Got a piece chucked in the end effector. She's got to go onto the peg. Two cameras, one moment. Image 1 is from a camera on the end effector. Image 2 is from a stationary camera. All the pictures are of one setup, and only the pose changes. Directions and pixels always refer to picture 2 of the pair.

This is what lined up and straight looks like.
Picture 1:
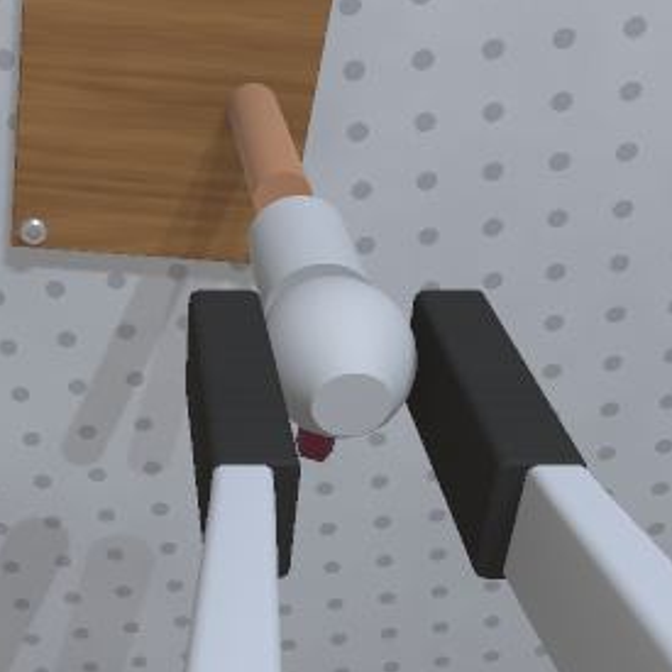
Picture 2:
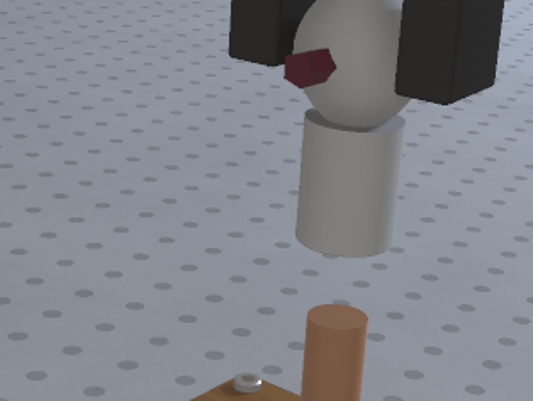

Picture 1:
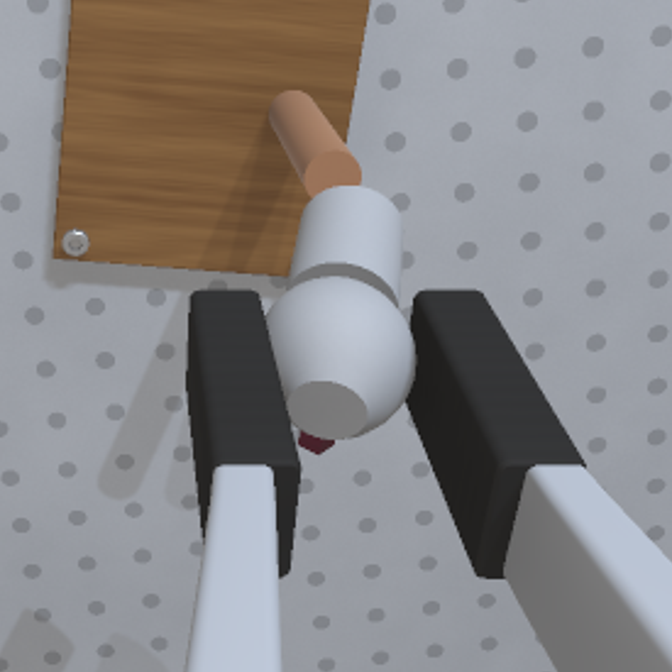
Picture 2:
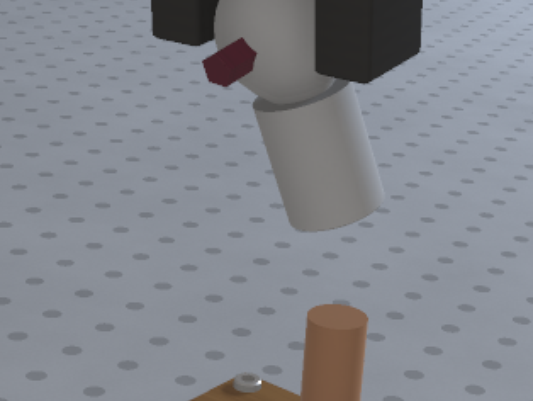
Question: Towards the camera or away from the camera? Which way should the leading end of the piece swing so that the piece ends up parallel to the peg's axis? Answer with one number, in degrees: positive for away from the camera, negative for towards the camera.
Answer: -4
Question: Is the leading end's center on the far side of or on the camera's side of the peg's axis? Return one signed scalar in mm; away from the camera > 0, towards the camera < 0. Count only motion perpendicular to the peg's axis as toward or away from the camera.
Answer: -1
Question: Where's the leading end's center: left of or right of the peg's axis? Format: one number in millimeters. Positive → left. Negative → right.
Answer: 2
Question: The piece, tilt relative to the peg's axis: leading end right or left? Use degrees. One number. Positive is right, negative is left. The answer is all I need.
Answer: 20
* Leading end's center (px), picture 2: x=337, y=209
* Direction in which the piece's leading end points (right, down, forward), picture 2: [0.27, 0.90, 0.35]

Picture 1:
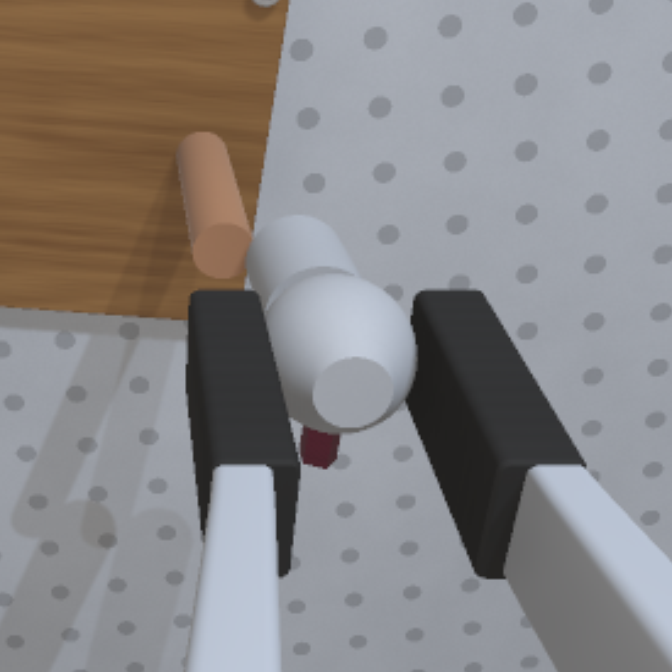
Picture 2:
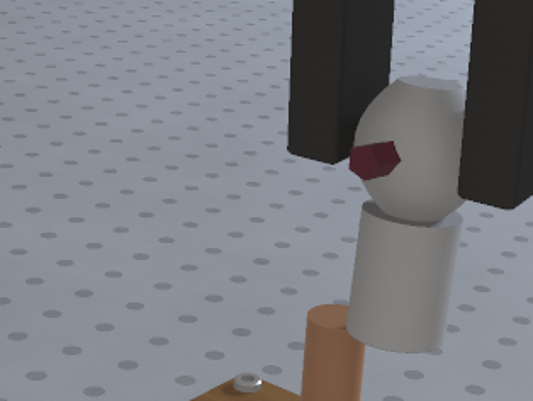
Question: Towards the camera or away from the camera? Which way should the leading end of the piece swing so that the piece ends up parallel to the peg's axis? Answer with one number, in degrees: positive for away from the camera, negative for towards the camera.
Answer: 4
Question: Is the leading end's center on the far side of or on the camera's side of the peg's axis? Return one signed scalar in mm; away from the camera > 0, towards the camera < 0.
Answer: -7
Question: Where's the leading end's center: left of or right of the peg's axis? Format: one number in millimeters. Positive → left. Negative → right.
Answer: -11
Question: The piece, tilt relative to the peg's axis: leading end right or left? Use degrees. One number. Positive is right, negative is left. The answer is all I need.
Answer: -2
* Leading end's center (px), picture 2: x=395, y=334
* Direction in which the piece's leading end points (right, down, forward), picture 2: [-0.12, 0.96, 0.26]

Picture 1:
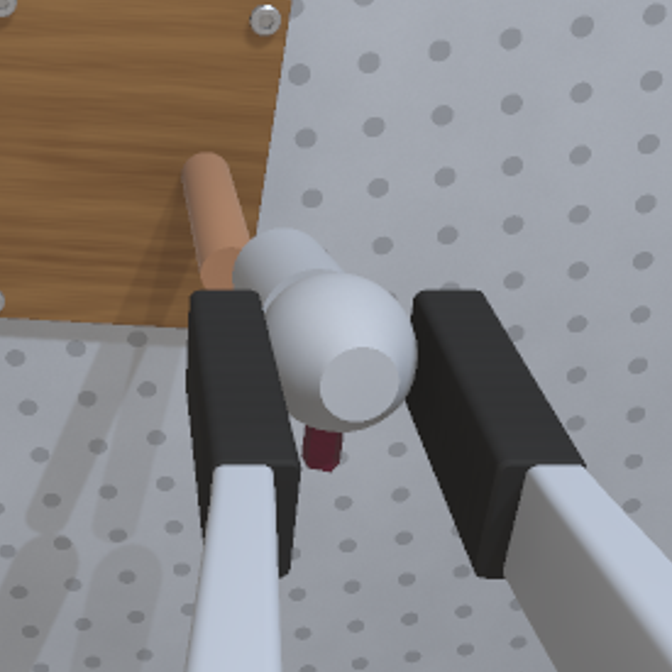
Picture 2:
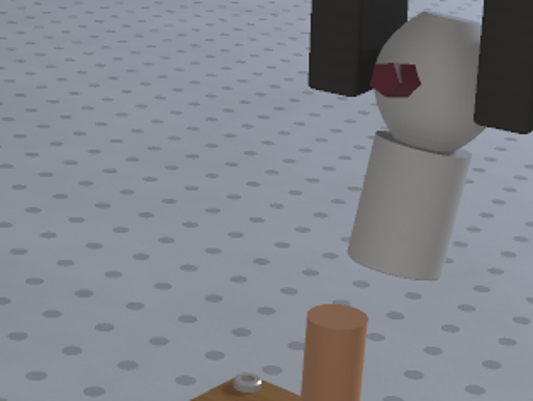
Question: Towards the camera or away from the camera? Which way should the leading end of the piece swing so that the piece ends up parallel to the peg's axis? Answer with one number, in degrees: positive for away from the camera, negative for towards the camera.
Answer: 8
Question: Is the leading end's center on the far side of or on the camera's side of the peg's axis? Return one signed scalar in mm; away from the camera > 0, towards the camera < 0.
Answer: 2
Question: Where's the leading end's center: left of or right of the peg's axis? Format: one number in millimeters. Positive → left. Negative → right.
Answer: -9
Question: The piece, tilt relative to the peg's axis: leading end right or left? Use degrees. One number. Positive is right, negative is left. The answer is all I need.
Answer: -8
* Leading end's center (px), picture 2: x=394, y=264
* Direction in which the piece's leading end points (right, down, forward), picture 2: [-0.22, 0.96, 0.19]
